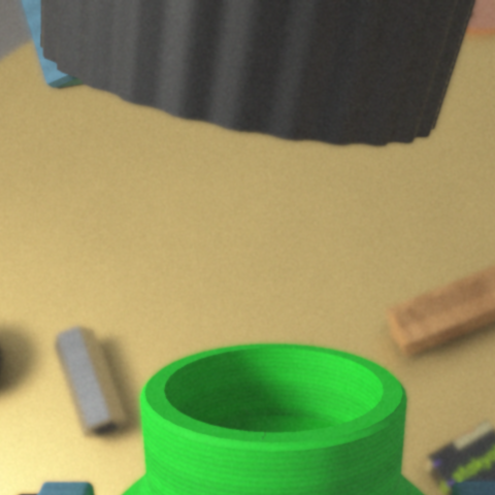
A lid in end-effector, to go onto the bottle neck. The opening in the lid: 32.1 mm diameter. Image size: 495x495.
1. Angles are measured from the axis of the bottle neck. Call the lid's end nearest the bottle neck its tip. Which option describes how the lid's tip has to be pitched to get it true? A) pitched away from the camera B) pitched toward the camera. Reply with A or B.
B
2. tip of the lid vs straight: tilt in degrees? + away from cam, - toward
+13°
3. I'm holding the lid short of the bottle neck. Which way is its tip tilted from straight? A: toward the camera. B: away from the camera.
B
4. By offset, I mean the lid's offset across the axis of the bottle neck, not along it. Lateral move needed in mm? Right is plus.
2.8 mm
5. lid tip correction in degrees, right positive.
11
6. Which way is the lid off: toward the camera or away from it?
Toward the camera, 2.3 mm.
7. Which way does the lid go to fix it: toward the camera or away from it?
Away from the camera, 2.3 mm.
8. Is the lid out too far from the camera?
No
